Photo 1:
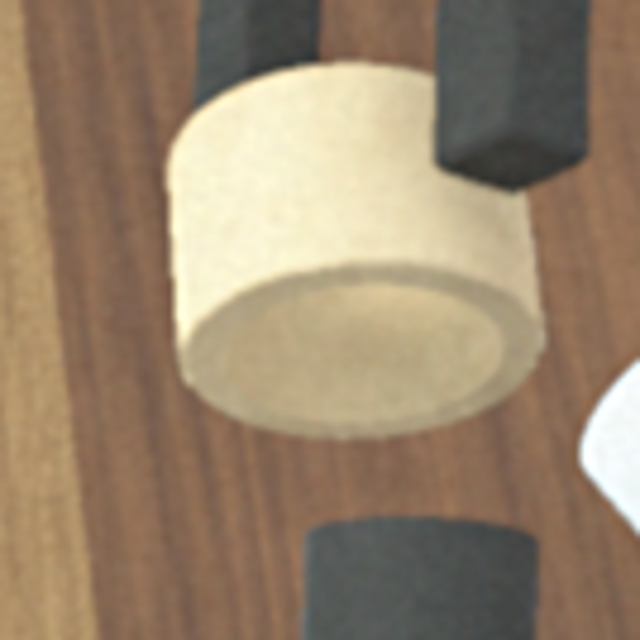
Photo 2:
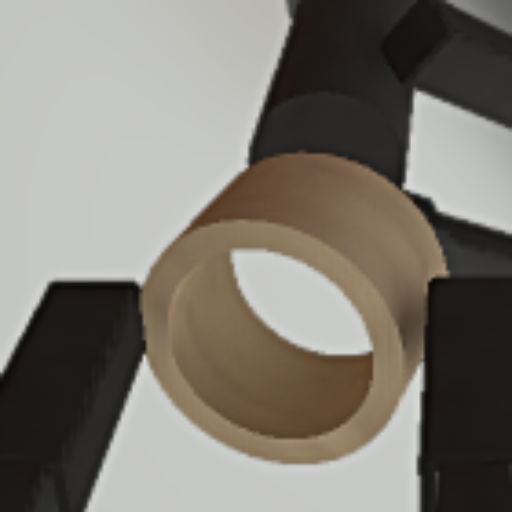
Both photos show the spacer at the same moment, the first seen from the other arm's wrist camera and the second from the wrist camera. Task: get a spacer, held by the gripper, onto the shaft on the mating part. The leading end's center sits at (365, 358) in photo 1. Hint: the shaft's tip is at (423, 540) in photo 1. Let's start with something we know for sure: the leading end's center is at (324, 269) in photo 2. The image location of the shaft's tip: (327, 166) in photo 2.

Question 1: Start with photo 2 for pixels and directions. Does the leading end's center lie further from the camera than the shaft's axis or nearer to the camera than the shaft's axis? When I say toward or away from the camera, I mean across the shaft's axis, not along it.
Further
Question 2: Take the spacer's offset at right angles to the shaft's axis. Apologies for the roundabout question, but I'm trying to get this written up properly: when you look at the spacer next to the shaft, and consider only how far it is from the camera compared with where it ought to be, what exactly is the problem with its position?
It's too far from the camera
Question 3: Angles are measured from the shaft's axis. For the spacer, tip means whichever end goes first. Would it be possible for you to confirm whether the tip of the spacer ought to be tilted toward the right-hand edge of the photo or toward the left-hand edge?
It ought to be tilted toward the left-hand edge.
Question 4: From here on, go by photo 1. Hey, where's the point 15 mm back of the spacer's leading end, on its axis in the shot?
(349, 185)
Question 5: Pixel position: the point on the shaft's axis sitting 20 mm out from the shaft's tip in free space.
(428, 284)
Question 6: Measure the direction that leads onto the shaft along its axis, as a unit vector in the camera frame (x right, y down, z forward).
[0.00, 0.99, -0.15]
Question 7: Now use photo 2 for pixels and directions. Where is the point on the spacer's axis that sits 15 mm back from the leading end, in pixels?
(272, 343)
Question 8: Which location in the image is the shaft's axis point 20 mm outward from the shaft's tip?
(308, 254)
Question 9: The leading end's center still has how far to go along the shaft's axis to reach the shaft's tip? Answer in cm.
1.3 cm
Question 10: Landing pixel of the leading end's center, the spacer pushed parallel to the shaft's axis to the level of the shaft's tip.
(335, 213)
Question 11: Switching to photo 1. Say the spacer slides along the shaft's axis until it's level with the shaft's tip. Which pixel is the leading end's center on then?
(360, 528)
